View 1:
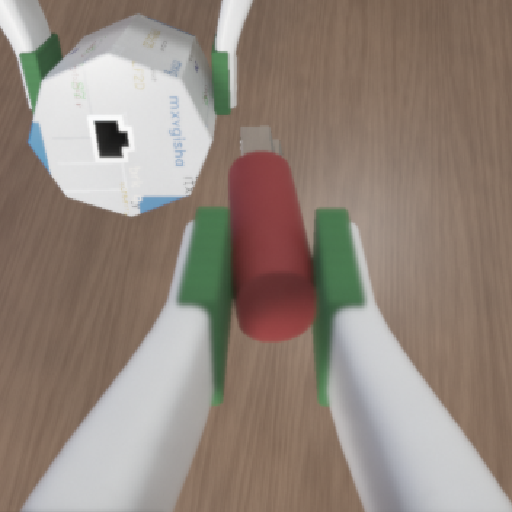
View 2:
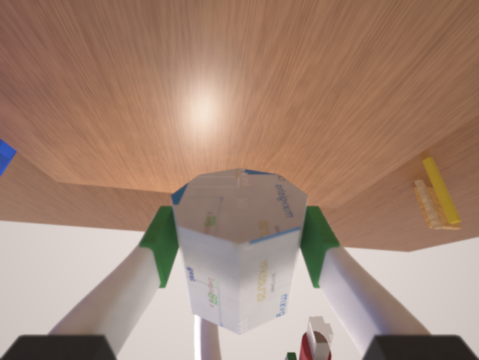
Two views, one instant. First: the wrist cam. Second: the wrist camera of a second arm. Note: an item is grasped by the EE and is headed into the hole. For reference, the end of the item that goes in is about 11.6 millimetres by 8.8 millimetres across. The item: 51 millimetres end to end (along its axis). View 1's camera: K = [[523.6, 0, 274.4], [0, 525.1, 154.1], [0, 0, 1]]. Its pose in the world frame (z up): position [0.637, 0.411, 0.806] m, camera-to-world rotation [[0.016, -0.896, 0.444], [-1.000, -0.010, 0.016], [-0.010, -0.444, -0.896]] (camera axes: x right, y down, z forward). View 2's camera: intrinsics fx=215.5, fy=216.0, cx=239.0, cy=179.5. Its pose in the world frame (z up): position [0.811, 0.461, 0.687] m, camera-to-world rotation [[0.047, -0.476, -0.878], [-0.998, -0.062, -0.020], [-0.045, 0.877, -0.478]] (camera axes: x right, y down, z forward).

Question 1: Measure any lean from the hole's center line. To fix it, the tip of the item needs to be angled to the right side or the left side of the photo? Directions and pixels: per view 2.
It needs to be angled to the right side.
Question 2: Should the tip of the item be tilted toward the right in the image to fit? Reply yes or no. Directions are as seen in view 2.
yes
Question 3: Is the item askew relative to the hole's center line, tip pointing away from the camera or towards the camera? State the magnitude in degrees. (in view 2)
towards, 1 degree
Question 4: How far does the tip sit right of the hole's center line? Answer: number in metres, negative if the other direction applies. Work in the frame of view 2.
0.0415
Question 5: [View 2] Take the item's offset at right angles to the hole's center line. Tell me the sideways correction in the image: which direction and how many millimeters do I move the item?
Left, 41.5 mm
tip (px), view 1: (255, 148)
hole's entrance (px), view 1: (108, 139)
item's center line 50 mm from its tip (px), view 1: (276, 305)
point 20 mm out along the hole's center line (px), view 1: (89, 176)
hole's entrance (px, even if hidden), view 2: (232, 276)
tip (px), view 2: (319, 328)
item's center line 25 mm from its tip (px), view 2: (314, 357)
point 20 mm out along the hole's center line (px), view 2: (233, 304)
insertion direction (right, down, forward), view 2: [0.00, -0.90, -0.44]
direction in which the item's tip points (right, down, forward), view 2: [-0.05, -0.89, -0.44]
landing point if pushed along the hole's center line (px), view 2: (329, 294)
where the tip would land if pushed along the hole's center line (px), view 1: (254, 107)
